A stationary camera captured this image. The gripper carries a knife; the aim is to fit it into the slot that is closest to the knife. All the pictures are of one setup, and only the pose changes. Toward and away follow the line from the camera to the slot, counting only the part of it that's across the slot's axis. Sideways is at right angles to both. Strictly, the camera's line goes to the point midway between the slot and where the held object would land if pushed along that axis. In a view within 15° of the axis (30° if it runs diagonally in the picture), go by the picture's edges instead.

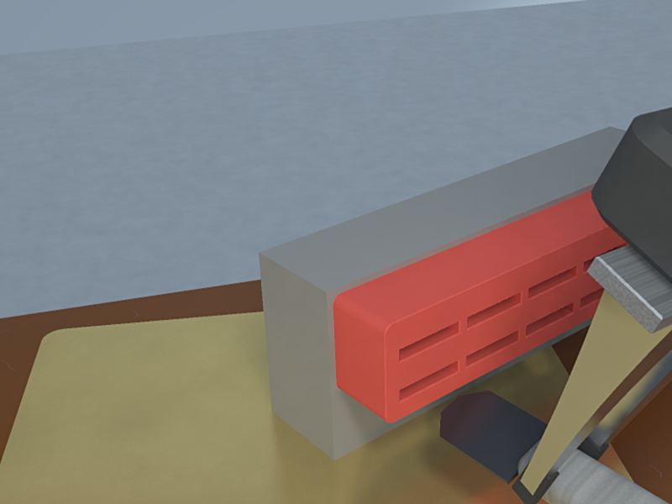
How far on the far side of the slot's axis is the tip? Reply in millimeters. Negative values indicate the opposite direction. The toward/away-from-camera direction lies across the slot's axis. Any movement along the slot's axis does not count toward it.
+4
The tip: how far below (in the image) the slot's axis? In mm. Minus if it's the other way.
+4
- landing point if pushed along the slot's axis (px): (430, 392)
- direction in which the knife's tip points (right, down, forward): [-0.63, -0.34, 0.70]

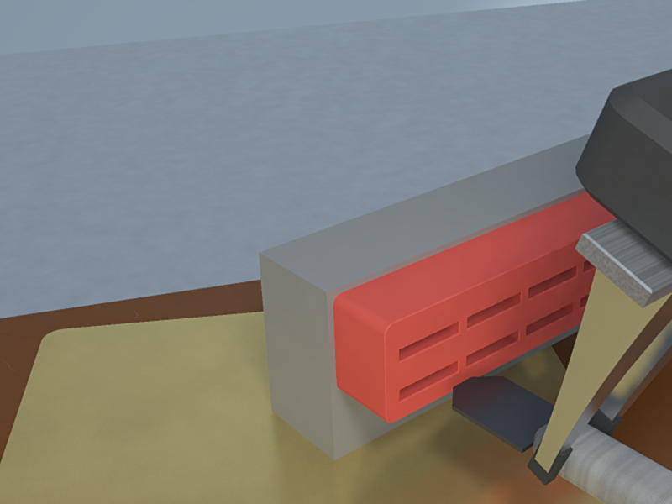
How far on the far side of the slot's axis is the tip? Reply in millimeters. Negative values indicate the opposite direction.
+1
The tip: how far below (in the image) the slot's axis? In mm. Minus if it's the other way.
-6
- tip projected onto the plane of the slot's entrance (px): (438, 369)
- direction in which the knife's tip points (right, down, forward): [-0.64, -0.34, 0.69]

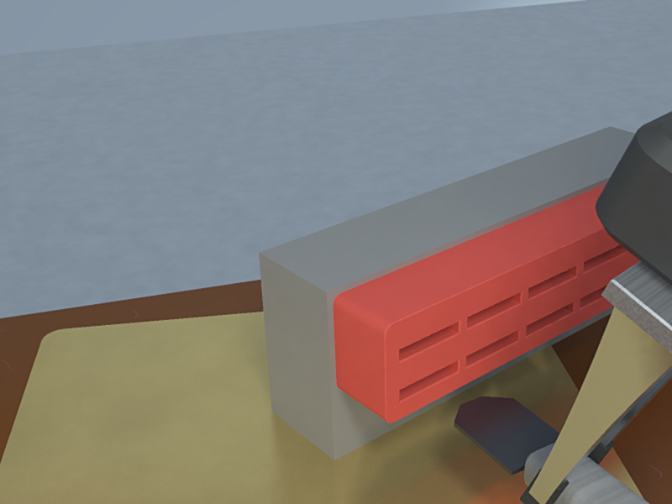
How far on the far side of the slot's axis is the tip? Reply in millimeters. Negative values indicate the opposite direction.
+6
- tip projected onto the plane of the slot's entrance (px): (440, 382)
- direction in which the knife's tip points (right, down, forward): [-0.49, -0.36, 0.79]

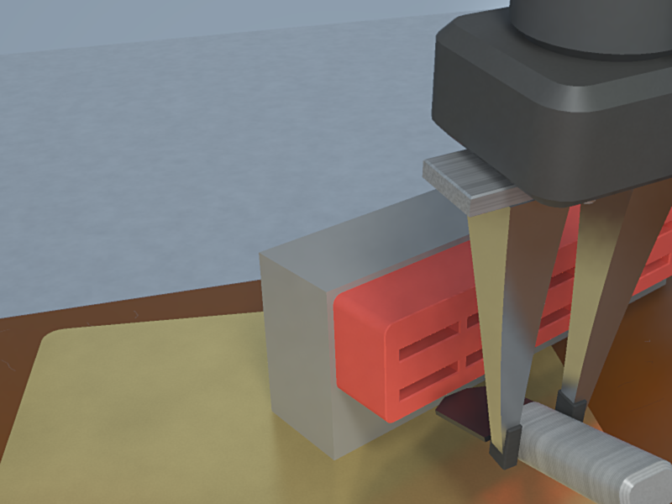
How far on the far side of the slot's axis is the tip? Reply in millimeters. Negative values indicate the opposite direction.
+2
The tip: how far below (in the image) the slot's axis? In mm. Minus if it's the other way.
-1
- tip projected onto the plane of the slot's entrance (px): (434, 380)
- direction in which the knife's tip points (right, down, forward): [-0.41, -0.13, 0.91]
